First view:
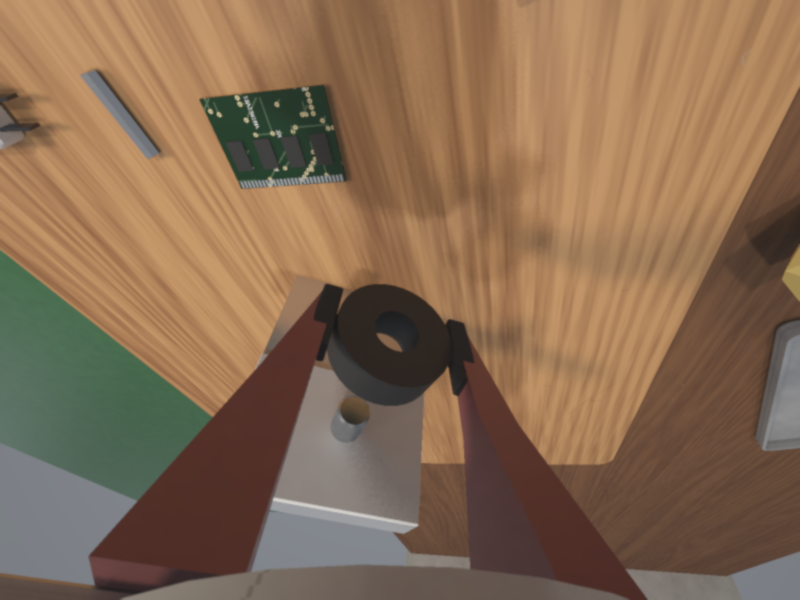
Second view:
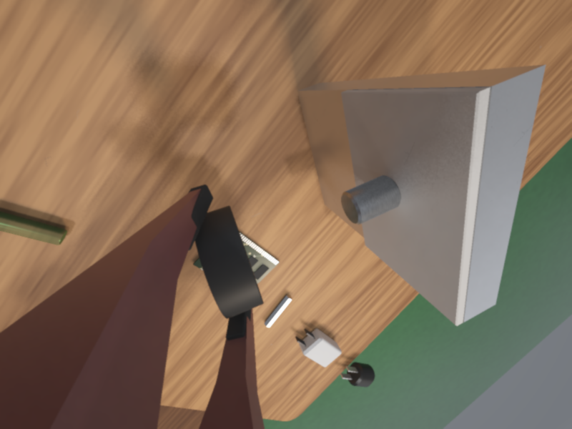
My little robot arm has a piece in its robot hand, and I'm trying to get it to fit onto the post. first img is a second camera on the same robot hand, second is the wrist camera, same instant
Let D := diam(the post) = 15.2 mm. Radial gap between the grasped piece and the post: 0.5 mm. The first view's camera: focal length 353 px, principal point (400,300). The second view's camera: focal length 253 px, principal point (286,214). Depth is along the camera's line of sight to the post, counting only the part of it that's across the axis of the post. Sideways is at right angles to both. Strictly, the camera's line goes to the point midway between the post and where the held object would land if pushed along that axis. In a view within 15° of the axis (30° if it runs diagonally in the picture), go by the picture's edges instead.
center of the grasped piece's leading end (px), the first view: (382,352)
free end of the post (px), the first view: (354,410)
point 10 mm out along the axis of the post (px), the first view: (359,400)
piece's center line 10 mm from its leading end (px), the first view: (392,337)
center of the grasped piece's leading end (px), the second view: (246,253)
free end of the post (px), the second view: (349,209)
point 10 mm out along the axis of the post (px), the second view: (328,218)
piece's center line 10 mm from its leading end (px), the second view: (222,262)
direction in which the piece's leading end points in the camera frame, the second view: [0.93, -0.32, 0.19]
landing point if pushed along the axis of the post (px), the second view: (347,208)
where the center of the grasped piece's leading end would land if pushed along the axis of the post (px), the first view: (354,407)
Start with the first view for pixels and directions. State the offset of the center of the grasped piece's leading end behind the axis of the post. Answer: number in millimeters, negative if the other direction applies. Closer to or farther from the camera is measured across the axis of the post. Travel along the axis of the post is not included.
1.4
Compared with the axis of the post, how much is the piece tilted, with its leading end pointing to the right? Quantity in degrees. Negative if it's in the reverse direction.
-5
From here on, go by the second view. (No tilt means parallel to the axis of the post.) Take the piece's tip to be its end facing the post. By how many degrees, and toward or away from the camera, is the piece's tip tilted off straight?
3 degrees, away from the camera.
